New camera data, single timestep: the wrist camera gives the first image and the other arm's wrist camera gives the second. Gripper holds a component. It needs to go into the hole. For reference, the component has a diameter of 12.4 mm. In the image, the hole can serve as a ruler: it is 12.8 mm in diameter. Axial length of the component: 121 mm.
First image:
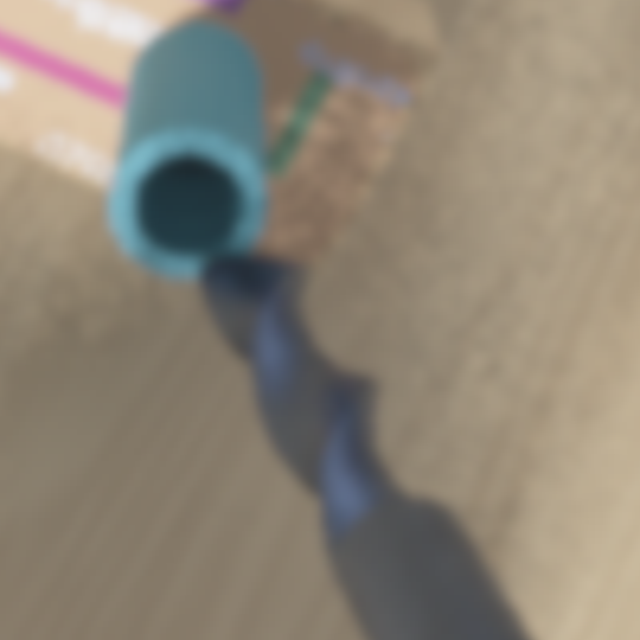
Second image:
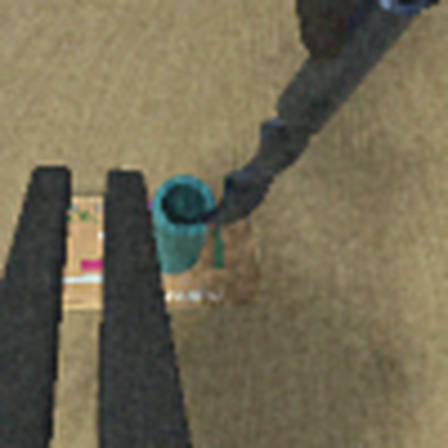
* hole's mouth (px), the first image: (188, 205)
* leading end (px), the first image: (250, 274)
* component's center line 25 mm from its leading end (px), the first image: (297, 362)
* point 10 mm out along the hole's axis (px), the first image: (186, 236)
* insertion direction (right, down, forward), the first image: [-0.18, -0.50, 0.85]
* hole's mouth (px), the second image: (183, 205)
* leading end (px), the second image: (219, 217)
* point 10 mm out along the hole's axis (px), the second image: (186, 194)
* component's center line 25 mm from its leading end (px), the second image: (246, 183)
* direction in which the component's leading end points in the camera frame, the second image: [-0.21, 0.43, 0.88]
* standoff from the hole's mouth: 1 mm
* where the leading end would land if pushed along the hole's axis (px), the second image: (219, 219)
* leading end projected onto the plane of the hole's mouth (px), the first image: (250, 270)

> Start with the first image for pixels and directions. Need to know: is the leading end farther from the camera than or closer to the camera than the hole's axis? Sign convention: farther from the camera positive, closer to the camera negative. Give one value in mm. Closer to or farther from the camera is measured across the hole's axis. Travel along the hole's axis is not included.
8

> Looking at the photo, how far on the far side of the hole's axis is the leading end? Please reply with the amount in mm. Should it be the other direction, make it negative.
8

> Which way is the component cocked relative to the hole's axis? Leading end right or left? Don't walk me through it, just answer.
left

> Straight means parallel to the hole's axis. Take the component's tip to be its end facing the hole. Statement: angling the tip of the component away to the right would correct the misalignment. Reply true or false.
true

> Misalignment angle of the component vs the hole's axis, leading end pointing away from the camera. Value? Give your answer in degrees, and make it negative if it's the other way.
0

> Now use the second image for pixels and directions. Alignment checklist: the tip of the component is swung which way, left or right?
left

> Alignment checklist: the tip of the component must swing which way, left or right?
right
